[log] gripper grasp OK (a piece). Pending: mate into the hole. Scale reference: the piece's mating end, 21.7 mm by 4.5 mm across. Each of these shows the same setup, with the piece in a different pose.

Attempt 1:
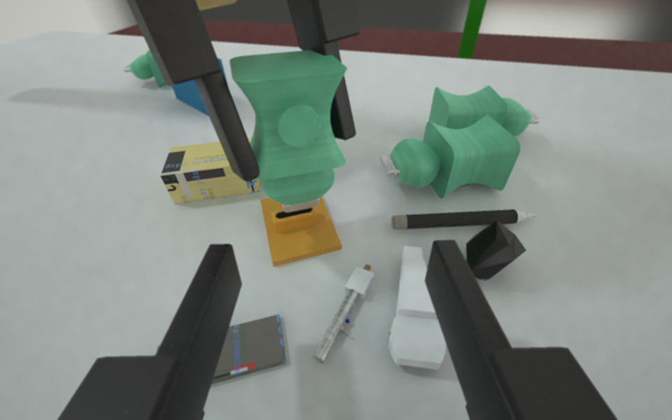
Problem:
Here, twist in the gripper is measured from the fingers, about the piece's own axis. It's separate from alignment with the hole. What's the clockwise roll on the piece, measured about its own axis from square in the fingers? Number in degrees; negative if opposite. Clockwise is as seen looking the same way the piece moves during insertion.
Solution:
17
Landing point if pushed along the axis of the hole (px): [302, 215]
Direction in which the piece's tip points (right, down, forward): [0.01, 0.77, 0.64]

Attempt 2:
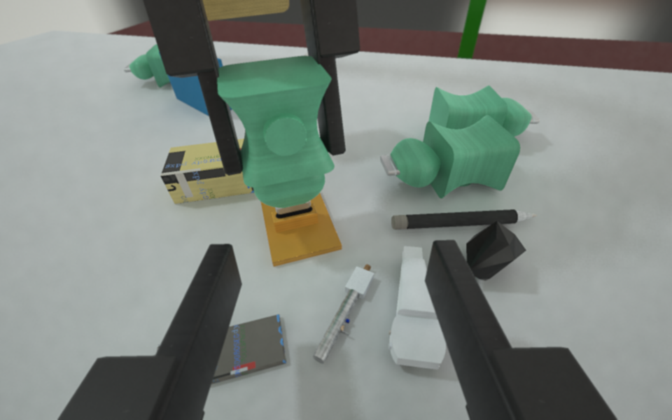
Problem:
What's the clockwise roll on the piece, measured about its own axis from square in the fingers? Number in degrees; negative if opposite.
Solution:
0
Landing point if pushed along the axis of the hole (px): [294, 212]
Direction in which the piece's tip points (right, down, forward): [0.03, 0.73, 0.68]

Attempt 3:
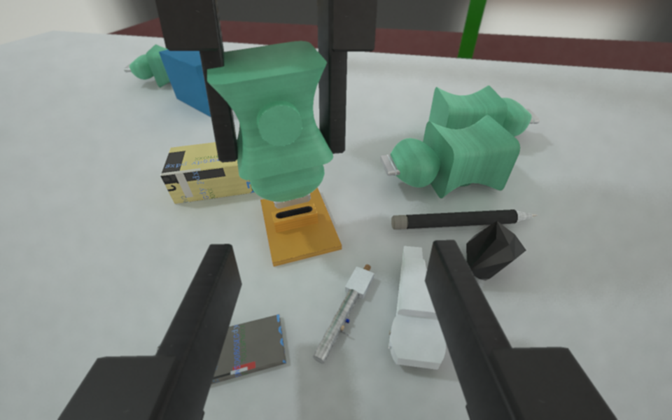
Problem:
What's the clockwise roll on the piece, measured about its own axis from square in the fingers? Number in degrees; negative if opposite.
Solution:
-2
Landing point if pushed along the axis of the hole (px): [295, 214]
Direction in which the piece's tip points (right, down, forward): [0.06, 0.73, 0.69]

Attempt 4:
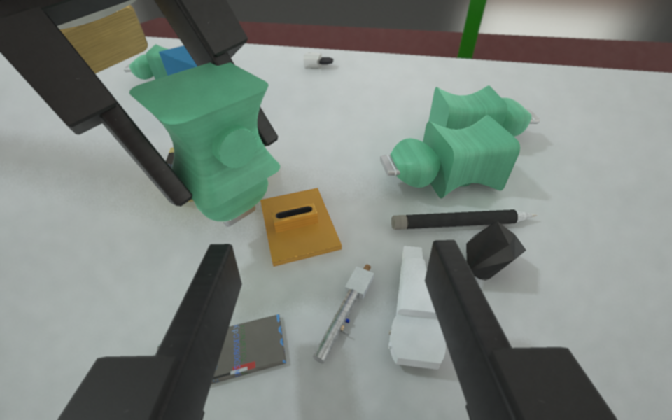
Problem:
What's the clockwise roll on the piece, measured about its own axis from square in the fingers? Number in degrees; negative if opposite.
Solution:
1
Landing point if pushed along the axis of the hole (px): [241, 219]
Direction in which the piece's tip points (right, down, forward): [-0.02, 0.68, 0.73]

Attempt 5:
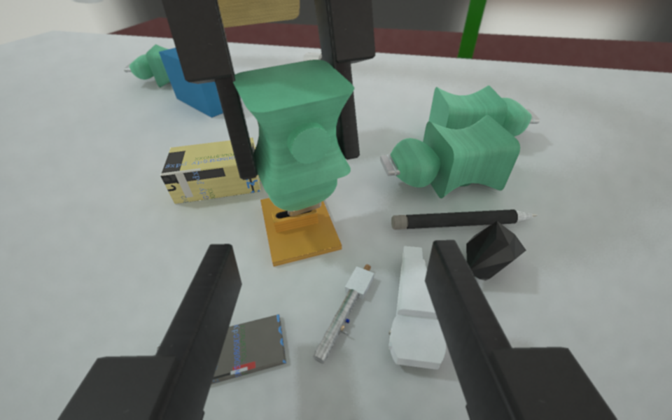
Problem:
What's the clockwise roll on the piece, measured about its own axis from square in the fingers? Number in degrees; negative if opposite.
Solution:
-8
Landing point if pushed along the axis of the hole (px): [305, 210]
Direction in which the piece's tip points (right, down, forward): [0.00, 0.69, 0.72]

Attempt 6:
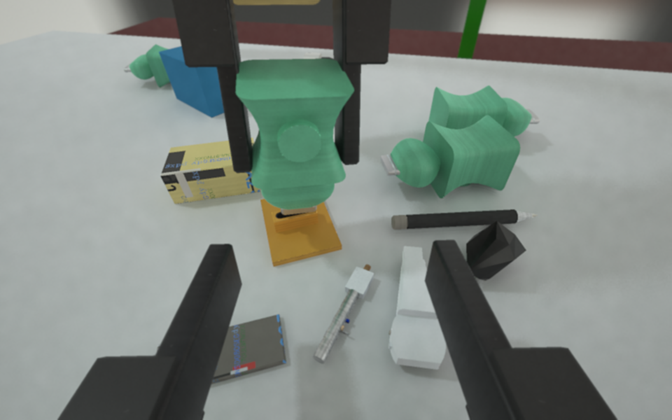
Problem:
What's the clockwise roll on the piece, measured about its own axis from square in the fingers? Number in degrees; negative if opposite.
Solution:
0
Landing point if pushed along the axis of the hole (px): [299, 215]
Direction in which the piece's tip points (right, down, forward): [-0.05, 0.71, 0.70]

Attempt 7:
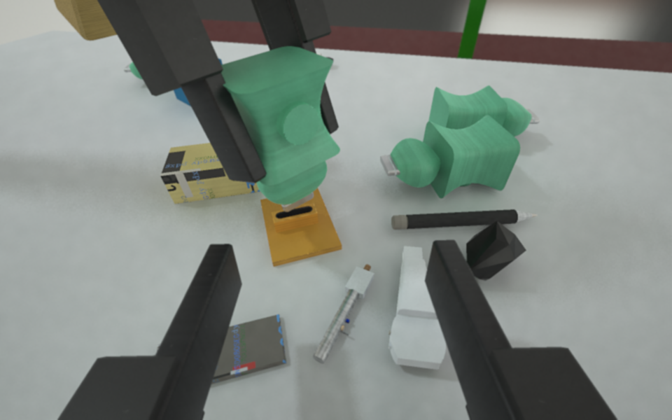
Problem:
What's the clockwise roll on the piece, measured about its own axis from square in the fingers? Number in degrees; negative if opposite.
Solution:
15
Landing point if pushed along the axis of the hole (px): [299, 210]
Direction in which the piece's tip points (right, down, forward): [0.08, 0.72, 0.69]

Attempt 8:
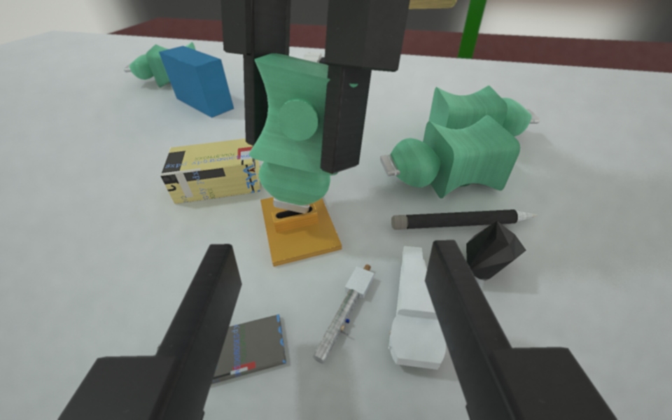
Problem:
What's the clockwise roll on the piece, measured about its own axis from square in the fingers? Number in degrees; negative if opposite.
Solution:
-34
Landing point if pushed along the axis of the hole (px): [291, 213]
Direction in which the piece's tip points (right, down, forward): [-0.20, 0.83, 0.52]
